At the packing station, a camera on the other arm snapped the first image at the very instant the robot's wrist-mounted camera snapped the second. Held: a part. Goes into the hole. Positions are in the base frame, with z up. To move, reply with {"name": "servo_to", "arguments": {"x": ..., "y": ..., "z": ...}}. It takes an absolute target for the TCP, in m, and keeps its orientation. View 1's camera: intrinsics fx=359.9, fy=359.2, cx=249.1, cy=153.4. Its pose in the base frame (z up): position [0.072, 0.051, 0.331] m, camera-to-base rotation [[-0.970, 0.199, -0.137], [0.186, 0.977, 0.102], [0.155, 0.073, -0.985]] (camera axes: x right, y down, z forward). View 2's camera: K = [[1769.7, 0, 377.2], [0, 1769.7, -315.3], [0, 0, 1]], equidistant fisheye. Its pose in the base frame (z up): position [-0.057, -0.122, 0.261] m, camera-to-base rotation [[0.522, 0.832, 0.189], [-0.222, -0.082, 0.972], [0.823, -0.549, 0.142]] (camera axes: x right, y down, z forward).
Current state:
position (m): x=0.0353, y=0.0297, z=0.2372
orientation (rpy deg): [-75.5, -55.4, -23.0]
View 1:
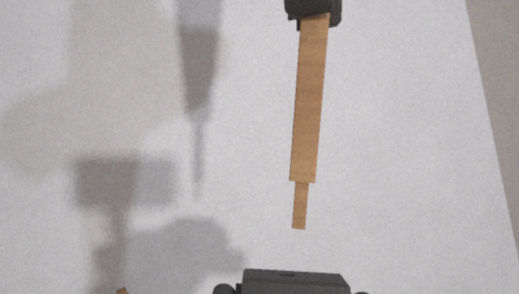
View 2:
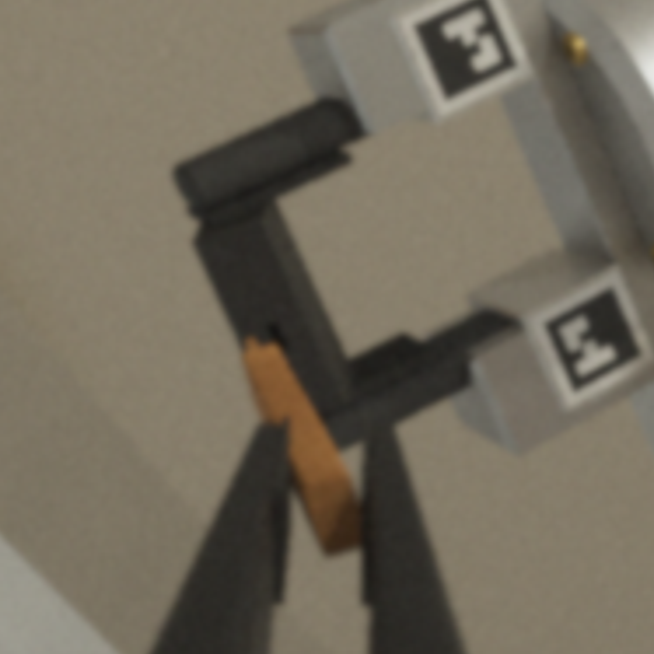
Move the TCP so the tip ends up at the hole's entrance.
{"name": "servo_to", "arguments": {"x": 0.0416, "y": 0.0417, "z": 0.2393}}
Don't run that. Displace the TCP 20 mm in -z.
{"name": "servo_to", "arguments": {"x": 0.0353, "y": 0.0297, "z": 0.2172}}
